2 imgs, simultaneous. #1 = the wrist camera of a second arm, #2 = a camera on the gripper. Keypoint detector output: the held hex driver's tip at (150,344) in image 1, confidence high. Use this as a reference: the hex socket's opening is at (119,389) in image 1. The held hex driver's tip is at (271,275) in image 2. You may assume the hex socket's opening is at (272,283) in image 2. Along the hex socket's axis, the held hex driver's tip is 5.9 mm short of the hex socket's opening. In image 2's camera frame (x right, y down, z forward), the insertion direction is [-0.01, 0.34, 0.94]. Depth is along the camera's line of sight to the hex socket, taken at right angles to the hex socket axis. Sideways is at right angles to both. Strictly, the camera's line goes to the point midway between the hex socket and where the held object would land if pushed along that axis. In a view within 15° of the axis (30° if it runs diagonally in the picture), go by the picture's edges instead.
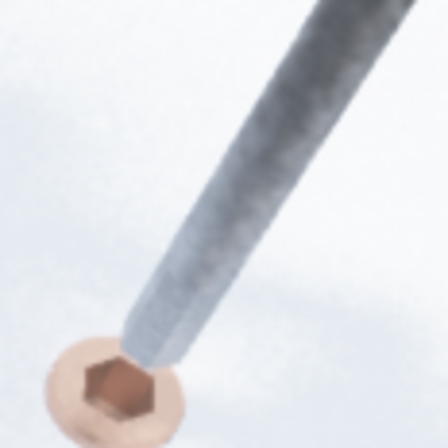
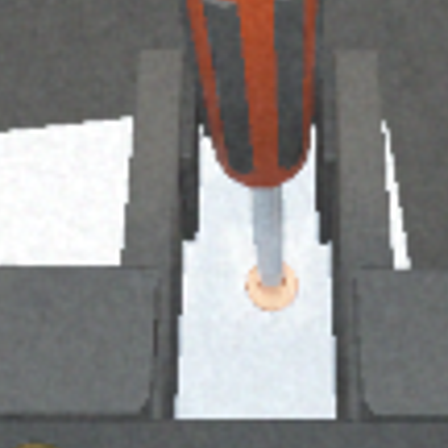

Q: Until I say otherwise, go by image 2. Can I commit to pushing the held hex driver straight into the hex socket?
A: Not yet. Turn the held hex driver 7 degrees counterclockwise, as seen from its tail end. Then push it straight in.
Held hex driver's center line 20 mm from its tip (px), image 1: (258,172)
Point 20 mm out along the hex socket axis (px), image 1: (217,232)
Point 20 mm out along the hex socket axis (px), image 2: (273,258)
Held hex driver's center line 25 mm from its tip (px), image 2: (268,239)
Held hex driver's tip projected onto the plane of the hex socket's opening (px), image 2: (271,282)
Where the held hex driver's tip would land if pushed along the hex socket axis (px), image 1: (123,388)
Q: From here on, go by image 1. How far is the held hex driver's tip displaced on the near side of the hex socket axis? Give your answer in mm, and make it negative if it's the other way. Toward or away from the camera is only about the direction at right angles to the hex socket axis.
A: -0.3
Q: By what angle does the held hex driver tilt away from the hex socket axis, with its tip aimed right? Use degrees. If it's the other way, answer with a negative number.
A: 0
